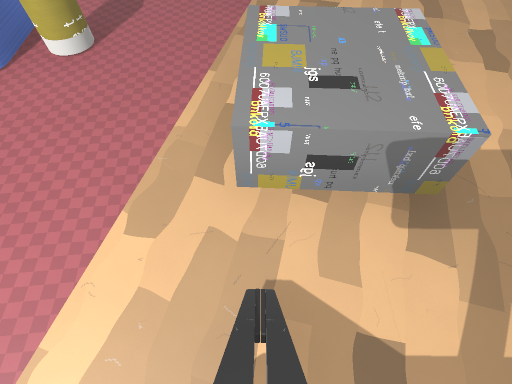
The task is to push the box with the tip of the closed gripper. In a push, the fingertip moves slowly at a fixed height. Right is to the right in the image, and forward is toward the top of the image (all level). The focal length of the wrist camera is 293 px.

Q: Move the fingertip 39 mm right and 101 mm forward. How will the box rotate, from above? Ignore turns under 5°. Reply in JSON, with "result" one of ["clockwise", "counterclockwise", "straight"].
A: {"result": "straight"}

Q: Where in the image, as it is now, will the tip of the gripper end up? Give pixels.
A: [315, 143]

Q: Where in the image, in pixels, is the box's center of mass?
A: [334, 91]
